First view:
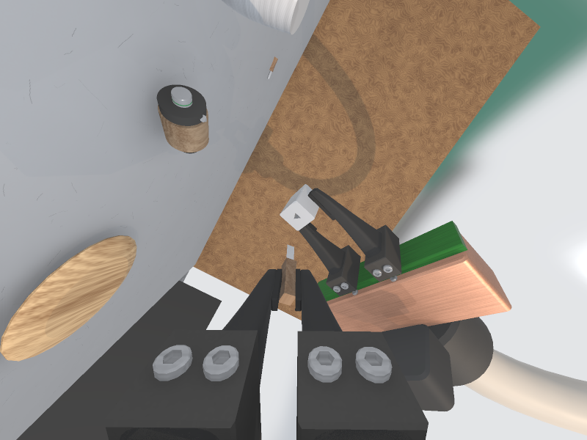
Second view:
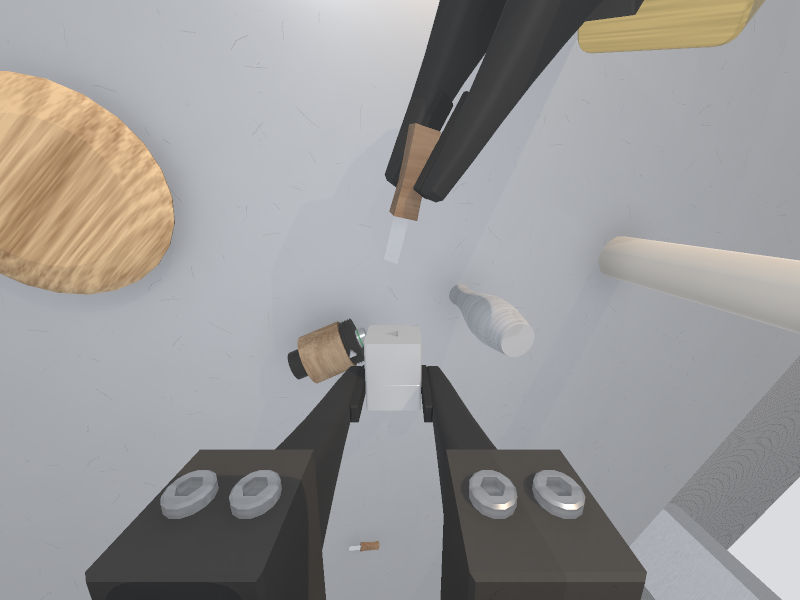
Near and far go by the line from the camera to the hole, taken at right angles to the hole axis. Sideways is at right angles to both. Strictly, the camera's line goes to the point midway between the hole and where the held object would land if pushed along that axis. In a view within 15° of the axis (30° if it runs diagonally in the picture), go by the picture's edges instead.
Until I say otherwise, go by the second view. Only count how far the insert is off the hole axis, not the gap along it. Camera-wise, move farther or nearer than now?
Farther
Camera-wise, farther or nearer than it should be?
Nearer
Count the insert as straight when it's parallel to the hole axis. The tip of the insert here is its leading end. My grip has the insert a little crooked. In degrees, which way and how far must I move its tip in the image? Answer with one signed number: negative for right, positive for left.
-14°
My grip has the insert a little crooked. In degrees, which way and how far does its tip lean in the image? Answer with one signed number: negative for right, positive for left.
14°
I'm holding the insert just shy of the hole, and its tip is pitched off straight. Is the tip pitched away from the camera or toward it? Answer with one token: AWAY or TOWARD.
AWAY
